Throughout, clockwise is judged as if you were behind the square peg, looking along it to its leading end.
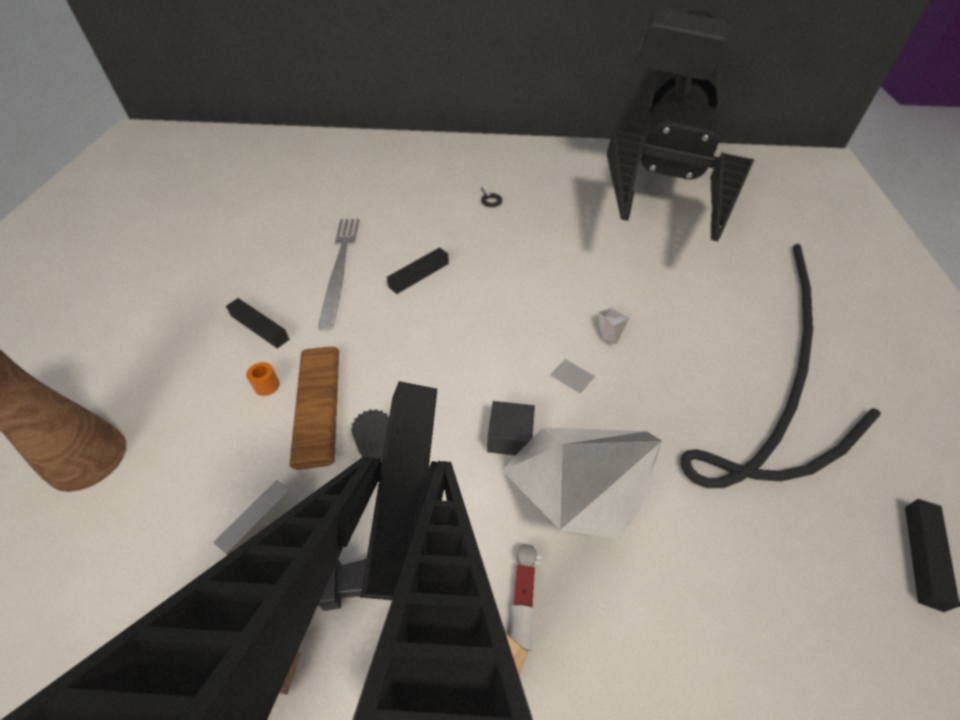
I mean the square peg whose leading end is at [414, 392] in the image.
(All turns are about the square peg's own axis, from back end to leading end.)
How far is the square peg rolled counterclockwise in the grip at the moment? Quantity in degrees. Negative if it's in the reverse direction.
-19

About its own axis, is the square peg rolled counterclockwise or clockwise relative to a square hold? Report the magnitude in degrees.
Clockwise, 19 degrees

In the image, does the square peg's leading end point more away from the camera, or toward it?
Away
